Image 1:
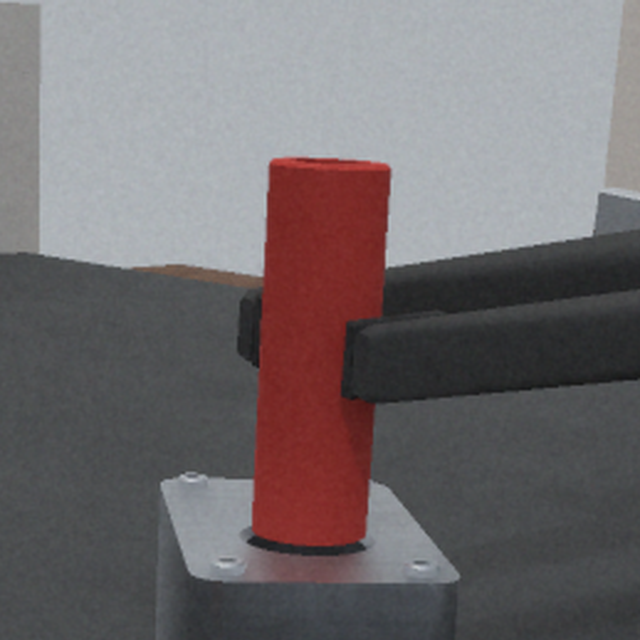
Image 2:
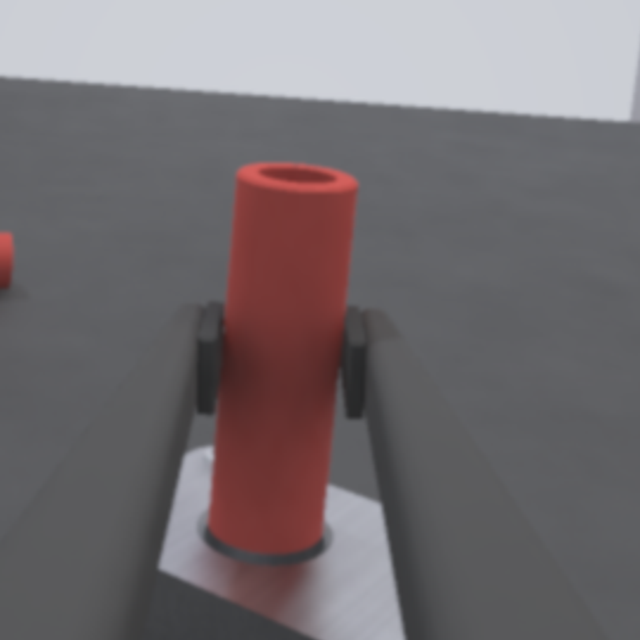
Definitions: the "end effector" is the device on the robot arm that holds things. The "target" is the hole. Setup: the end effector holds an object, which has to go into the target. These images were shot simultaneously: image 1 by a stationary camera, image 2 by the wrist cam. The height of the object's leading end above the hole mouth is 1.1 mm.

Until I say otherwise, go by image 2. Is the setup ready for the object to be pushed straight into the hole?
Yes. It's lined up and straight, so guide it straight in.
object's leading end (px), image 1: [308, 531]
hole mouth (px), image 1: [307, 538]
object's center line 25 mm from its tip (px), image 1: [318, 364]
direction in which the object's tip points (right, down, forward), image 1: [-0.04, 0.94, 0.35]
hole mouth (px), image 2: [265, 529]
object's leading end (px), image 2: [265, 524]
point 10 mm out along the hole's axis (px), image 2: [270, 467]
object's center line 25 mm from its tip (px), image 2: [280, 365]
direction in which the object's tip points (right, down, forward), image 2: [-0.09, 0.98, 0.17]
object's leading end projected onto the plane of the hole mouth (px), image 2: [264, 530]
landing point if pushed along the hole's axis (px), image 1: [308, 537]
